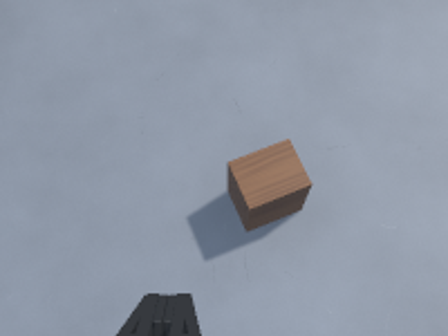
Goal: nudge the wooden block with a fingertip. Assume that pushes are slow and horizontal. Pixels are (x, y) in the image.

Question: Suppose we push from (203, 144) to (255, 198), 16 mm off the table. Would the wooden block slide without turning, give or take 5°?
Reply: No
